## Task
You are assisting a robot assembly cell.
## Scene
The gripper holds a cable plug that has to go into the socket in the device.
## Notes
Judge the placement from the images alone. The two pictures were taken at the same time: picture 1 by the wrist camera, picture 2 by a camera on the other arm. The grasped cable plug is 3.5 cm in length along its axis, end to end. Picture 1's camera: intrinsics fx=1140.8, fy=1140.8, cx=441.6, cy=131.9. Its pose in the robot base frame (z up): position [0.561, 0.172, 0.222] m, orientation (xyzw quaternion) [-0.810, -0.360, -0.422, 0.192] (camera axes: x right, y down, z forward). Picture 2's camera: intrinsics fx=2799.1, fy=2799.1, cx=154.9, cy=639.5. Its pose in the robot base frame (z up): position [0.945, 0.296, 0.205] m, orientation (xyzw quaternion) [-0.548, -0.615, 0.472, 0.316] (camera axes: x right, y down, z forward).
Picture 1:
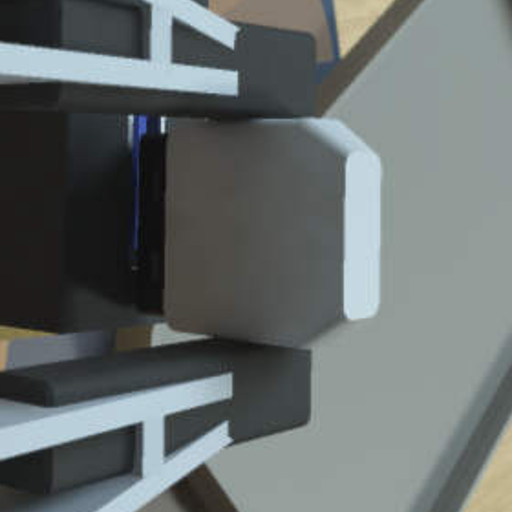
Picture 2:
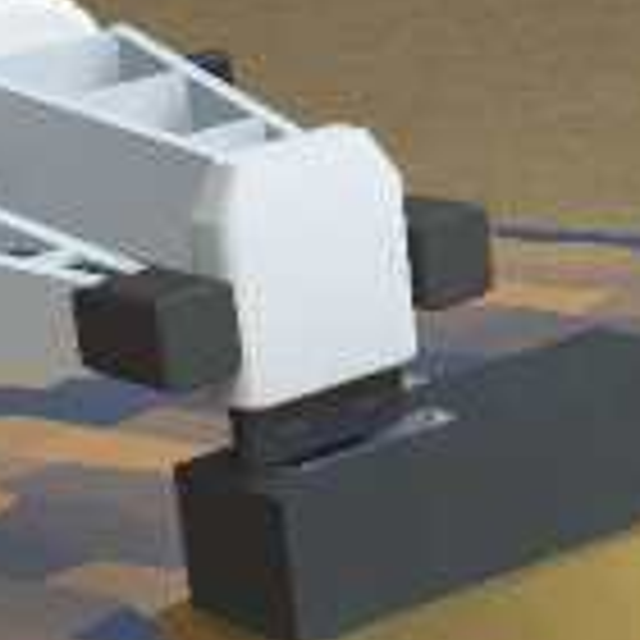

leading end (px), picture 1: (149, 222)
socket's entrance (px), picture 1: (144, 177)
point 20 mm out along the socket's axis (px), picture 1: (256, 180)
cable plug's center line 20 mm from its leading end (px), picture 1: (262, 229)
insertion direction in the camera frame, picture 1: [-0.82, 0.01, 0.57]
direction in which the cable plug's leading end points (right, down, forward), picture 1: [-0.82, 0.01, 0.57]
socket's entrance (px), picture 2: (363, 439)
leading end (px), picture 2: (321, 442)
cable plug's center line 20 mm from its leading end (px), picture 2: (303, 276)
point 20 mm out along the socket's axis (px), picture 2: (345, 275)
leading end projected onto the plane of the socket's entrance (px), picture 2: (323, 452)
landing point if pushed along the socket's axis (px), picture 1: (142, 222)
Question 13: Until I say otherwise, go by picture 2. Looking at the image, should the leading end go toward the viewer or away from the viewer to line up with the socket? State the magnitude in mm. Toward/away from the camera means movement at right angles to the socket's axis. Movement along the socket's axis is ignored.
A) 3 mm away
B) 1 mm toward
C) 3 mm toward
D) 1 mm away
A
